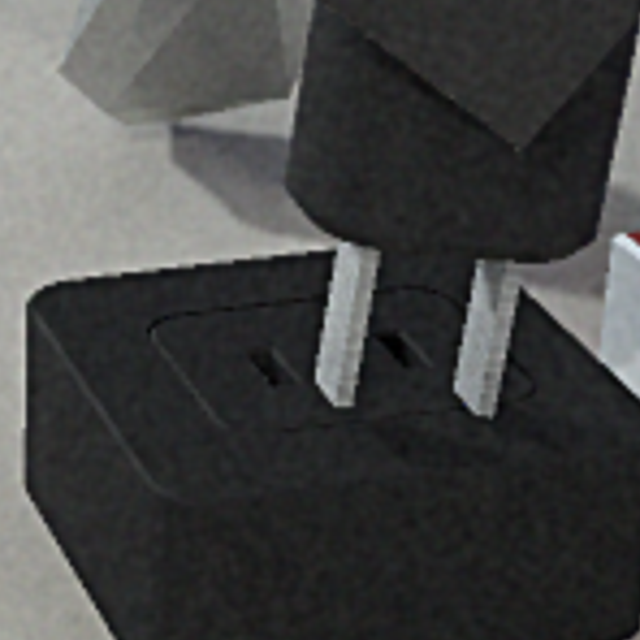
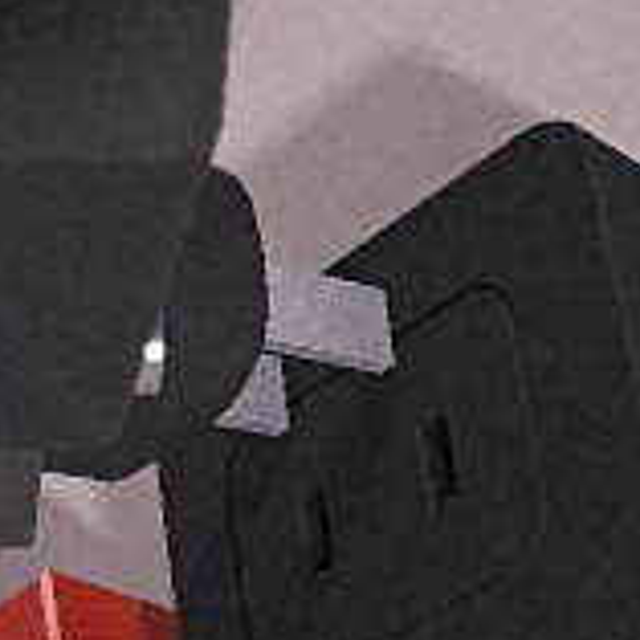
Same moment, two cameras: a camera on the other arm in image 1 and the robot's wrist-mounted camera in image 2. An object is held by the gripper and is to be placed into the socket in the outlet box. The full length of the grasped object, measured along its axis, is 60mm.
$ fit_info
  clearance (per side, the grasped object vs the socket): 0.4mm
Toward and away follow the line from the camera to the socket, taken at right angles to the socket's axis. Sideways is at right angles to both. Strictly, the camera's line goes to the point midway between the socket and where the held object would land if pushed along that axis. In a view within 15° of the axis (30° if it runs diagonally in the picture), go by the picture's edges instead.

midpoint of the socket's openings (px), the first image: [338, 357]
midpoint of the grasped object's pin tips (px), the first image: [402, 401]
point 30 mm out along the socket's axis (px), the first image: [359, 47]
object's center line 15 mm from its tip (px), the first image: [433, 238]
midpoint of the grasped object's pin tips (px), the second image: [332, 365]
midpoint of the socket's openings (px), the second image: [374, 494]
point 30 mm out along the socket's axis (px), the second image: [91, 379]
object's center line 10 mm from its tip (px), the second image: [234, 345]
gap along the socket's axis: 1.4 mm
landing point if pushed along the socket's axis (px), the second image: [343, 370]
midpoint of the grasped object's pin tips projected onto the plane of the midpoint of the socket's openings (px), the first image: [401, 415]
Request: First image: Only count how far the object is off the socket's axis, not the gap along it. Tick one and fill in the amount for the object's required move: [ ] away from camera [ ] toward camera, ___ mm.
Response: Away from camera, 10.4 mm
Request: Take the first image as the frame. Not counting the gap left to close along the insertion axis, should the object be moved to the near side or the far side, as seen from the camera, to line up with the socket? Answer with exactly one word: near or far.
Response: far
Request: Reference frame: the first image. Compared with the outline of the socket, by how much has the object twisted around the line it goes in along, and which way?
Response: Clockwise, 7°.
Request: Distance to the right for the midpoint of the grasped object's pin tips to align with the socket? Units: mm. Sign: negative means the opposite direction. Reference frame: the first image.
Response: -5.9
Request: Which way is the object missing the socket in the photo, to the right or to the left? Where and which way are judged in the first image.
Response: It's missing it to the right.
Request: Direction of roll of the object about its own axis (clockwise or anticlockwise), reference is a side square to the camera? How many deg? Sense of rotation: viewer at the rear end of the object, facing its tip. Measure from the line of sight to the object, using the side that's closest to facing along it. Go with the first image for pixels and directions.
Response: anticlockwise, 21 deg
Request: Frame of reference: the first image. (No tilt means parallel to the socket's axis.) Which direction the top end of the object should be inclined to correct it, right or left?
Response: It should be inclined to the left.
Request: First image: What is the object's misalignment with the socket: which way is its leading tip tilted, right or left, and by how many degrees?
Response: Left, 6 degrees
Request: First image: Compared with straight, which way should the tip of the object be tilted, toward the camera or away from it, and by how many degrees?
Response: Away from the camera, 8°
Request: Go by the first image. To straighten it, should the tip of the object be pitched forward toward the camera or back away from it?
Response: The tip should be pitched back away from the camera.
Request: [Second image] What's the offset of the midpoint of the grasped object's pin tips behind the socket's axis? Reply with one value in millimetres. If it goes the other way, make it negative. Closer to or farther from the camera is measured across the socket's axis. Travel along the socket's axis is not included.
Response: 9.0
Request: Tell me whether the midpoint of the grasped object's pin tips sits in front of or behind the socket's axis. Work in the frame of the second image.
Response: behind
